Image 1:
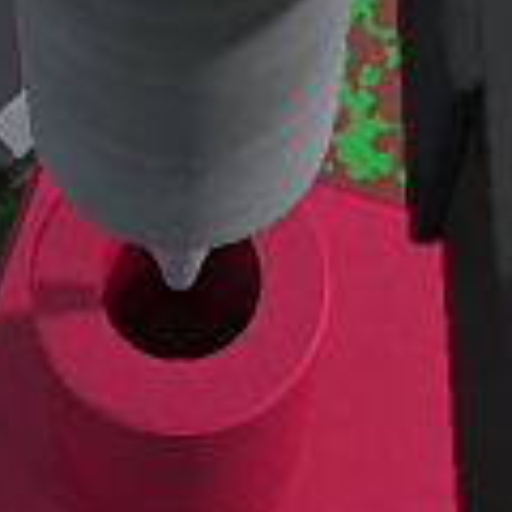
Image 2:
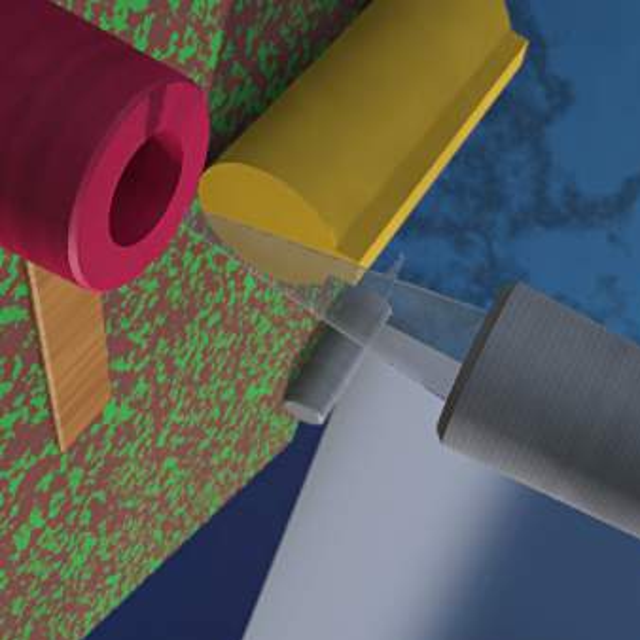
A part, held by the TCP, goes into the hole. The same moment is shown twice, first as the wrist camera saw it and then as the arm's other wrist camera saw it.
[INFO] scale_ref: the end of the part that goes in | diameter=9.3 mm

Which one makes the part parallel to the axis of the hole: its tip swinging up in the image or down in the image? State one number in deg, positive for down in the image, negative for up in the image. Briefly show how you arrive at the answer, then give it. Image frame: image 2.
Tip at [185, 215]
30 mm back along its center line: [514, 380]
If it were straight, that would be at [511, 387]
The difference has a component of 7.1 px up in the image
At about 10.79 px/mm, that's 7.1 / 10.79 = 0.7 mm
Its rear end leans asin(0.7 / 30) = 1° that way, so its tip points down in the image
Answer: -1
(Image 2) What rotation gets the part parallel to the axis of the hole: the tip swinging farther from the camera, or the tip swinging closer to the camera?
farther
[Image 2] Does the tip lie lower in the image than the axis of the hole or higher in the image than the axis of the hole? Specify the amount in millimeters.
0.4 mm lower
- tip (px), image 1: [179, 275]
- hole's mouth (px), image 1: [180, 278]
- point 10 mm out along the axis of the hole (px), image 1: [180, 228]
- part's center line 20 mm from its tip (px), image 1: [180, 150]
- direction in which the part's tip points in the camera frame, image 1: [-0.02, 0.57, 0.82]
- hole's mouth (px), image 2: [147, 189]
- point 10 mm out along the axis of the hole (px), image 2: [263, 250]
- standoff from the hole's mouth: 3.8 mm
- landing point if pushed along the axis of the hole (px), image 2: [141, 192]
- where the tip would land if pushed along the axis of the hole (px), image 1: [179, 292]
